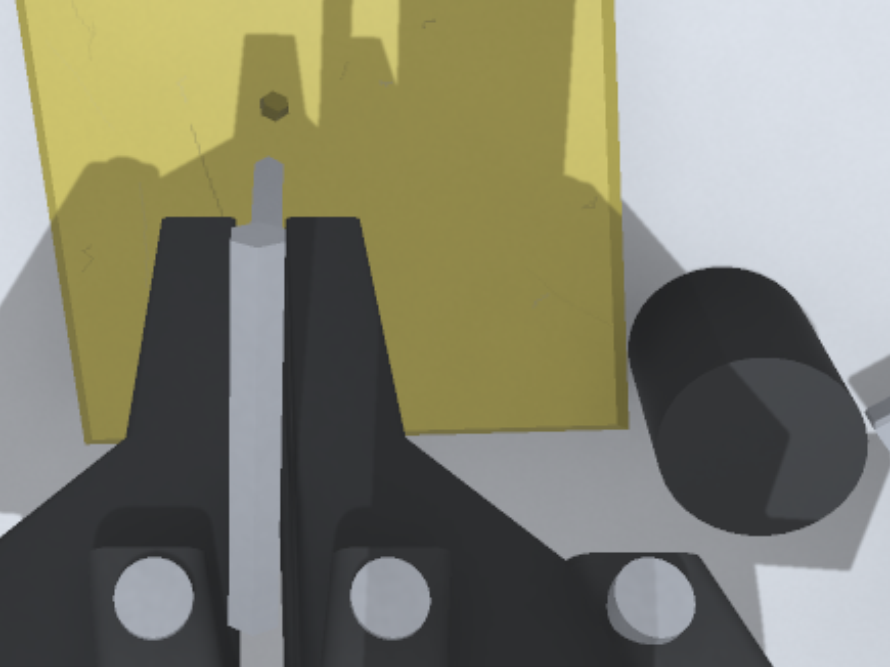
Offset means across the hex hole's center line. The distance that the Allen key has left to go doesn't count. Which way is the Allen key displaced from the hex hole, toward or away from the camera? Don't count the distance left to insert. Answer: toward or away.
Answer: toward
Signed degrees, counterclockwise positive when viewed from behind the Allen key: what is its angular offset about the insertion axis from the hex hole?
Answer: -7
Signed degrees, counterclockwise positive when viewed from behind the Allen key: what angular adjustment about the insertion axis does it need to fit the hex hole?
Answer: +7
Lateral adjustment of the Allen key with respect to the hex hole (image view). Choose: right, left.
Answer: Left
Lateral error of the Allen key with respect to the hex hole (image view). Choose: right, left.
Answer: Right
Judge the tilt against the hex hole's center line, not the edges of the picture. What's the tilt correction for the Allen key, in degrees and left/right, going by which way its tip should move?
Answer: 6° right
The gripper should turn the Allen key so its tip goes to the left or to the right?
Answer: So the tip goes to the right.
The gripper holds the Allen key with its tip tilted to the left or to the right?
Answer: The tip is tilted to the left.
